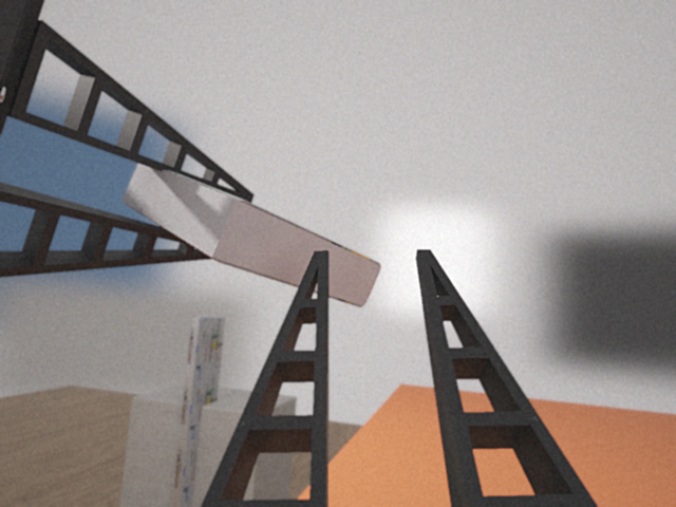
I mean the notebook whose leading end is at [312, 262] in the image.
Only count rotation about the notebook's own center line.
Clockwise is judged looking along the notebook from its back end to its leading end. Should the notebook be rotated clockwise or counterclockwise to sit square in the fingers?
Clockwise
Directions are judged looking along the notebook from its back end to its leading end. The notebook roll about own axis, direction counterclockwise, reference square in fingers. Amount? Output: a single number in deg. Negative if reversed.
4
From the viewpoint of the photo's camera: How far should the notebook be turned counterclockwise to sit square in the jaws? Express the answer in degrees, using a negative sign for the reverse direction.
4
